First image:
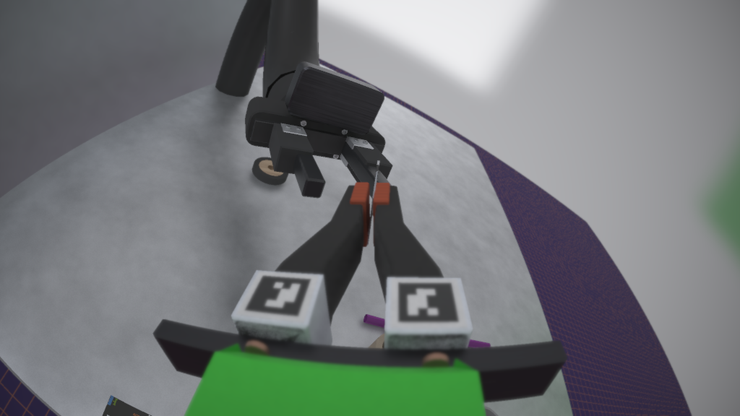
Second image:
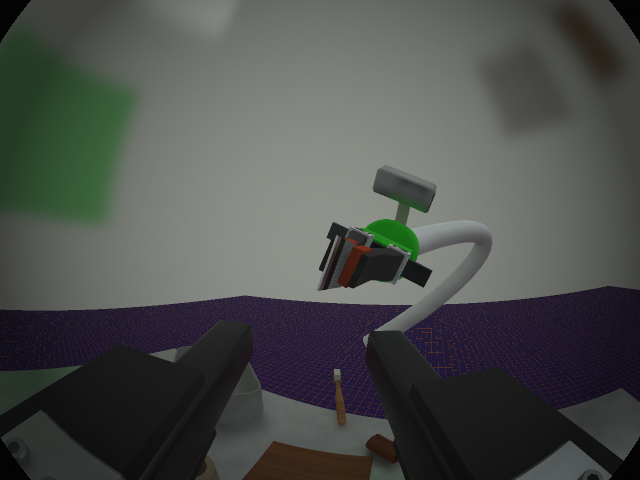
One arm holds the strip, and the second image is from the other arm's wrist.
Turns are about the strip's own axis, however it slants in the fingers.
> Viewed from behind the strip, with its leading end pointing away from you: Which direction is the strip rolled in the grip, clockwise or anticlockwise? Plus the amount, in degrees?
7° clockwise
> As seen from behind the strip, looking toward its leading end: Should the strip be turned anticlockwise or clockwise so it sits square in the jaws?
Anticlockwise
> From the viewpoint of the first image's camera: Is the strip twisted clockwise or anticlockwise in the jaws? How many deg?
7° clockwise
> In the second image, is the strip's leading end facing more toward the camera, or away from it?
Toward
